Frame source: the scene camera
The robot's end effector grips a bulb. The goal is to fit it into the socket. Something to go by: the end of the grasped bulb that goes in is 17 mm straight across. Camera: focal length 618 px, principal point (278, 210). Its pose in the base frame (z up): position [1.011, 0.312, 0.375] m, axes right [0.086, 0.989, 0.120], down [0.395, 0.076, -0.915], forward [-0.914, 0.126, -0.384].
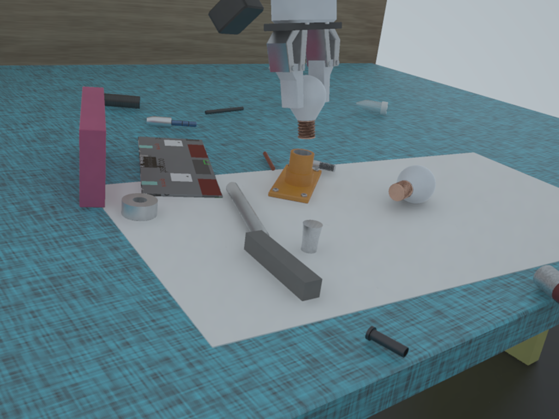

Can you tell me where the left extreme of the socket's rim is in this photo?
(293, 151)
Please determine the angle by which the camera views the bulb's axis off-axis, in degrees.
80
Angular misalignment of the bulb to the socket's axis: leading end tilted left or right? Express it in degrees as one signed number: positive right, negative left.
9
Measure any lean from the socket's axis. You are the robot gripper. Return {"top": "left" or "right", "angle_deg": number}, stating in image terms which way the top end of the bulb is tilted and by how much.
{"top": "left", "angle_deg": 9}
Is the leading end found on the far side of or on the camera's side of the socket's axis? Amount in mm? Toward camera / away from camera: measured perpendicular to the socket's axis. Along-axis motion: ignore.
Hard to tell from this view: probably between 12.0 mm to the camera's side and 2.0 mm to the far side. I'd look again from closer, or from another side.
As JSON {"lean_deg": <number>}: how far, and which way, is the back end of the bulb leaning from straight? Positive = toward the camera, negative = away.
{"lean_deg": -6}
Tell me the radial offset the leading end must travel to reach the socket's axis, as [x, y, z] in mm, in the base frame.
[-5.5, -0.9, 0.0]
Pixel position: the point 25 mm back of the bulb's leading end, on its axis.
(306, 110)
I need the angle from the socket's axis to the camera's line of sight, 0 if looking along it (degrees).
73
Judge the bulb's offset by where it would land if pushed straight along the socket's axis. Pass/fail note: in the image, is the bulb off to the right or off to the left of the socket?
Off to the right
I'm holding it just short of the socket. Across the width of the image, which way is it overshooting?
To the right.
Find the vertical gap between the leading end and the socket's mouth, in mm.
16.3
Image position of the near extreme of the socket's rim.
(302, 155)
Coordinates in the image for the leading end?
(306, 137)
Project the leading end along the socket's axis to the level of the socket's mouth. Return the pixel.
(304, 154)
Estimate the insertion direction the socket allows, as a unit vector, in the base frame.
[0.00, 0.00, -1.00]
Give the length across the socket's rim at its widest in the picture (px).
19
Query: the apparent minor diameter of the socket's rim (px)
5
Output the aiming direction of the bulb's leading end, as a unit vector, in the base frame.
[0.12, 0.14, -0.98]
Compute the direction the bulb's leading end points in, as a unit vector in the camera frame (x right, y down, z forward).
[0.03, 0.96, 0.29]
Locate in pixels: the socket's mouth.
(302, 152)
